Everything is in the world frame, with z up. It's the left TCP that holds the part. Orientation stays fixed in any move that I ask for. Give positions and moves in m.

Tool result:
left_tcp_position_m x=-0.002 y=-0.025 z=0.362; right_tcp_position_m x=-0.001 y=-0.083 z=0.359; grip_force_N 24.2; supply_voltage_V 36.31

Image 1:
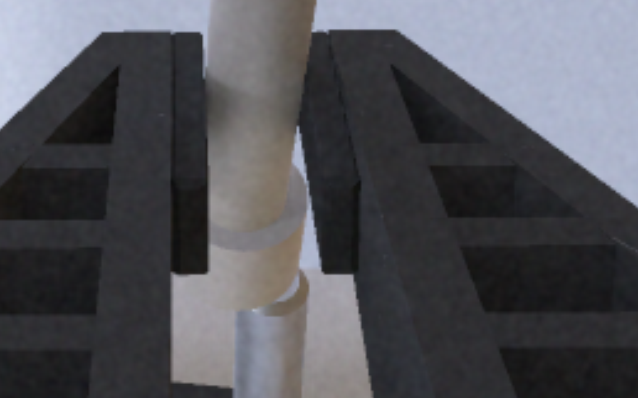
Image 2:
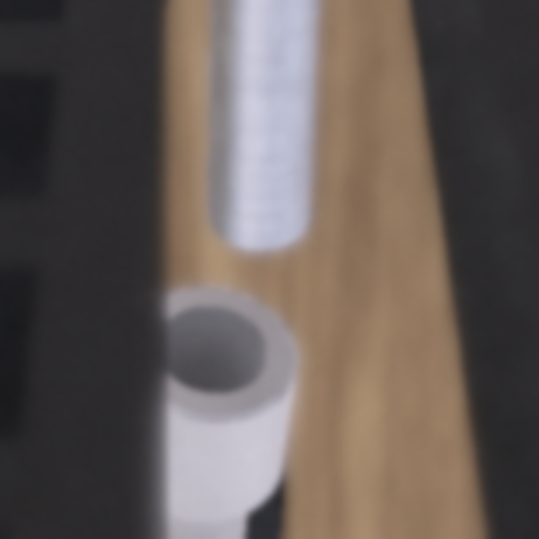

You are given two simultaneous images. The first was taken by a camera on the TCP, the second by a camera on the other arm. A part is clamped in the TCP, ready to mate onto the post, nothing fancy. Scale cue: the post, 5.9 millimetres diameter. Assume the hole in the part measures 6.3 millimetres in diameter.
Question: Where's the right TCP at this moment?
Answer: x=-0.001 y=-0.083 z=0.359
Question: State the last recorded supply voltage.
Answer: 36.31 V
